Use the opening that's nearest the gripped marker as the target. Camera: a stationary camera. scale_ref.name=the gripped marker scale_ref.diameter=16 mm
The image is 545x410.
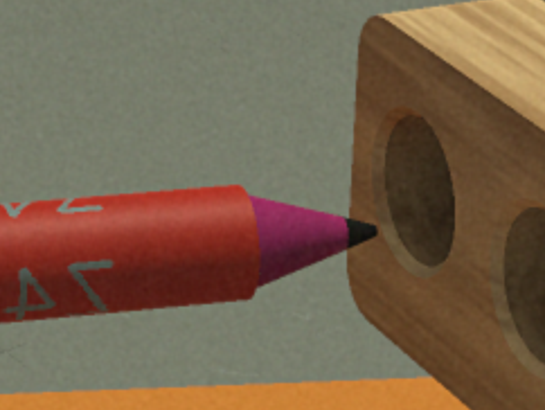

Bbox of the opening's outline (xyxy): [376, 116, 450, 268]
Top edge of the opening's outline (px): (399, 116)

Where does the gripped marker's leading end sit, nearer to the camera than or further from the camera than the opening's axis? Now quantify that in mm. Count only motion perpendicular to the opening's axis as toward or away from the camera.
Nearer, 2.7 mm

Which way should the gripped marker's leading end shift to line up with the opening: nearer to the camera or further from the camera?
Further
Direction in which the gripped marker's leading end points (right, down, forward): [0.95, -0.12, 0.31]
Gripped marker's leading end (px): (375, 230)

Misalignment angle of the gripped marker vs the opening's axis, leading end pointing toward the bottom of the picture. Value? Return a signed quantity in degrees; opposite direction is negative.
4.6

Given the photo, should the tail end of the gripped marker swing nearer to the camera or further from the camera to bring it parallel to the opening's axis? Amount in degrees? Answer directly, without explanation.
Nearer, 7.8 degrees
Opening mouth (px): (412, 192)
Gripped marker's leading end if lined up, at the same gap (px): (362, 201)
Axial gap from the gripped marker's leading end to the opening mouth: 8.1 mm
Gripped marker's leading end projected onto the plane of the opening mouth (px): (426, 221)
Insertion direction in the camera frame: [0.88, -0.20, 0.42]
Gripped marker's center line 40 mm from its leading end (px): (99, 255)
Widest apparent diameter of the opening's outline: 153 px
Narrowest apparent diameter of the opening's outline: 71 px
